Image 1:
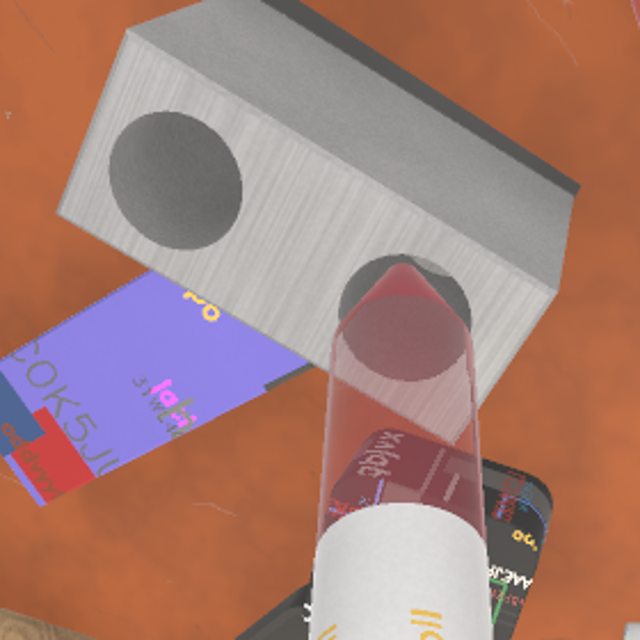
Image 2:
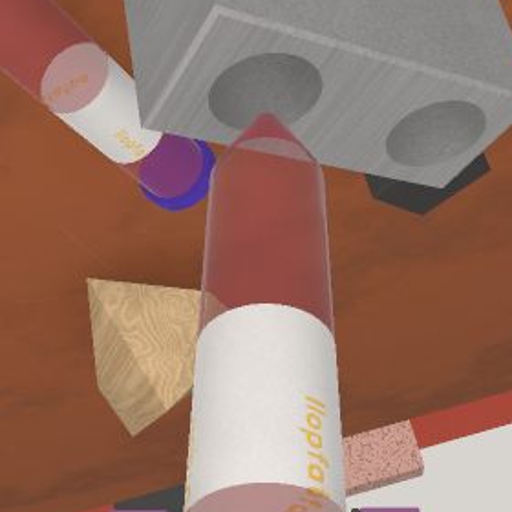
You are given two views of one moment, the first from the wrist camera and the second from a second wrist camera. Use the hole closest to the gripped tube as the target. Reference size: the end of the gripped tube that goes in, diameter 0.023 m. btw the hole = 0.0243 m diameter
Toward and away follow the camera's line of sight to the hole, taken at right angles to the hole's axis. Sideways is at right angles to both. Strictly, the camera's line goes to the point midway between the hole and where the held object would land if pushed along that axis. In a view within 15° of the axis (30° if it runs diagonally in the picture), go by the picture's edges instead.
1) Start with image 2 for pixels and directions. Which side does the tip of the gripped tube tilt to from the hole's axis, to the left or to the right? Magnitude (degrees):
right, 7°

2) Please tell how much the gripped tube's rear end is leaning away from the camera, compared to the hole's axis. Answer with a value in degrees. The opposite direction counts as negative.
-17

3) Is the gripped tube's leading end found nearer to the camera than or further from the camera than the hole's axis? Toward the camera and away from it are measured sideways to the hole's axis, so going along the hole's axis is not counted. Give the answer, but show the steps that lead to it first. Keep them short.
Image 2: tip at x=267, y=123, hole at x=265, y=94
Image 1: tip at x=402, y=276, hole at x=404, y=319
Let g be the gap along the axis, d the offset away from image 2's camera, and s the offset to the right in image 2
s ≈ -1.0 mm
In image 2 it looks 6.2 mm out along the axis: 0.77 g + 0.64 d = 6.2
In image 1 it looks -6.6 mm out along the axis: 0.41 g - 0.78 d + 0.48 s = -6.6
Solving: g = 1.1 mm, d = 8.4 mm
Final answer: further
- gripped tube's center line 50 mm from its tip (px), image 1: x=401, y=483
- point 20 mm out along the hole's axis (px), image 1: x=383, y=364
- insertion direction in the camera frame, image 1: [0.16, -0.48, 0.86]
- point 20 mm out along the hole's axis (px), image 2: x=283, y=171
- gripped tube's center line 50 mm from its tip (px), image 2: x=266, y=288
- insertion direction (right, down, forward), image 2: [-0.18, -0.86, 0.47]
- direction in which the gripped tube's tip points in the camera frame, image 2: [-0.01, -0.71, 0.70]
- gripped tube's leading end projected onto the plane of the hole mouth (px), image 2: x=266, y=119
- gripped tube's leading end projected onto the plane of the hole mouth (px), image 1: x=403, y=274
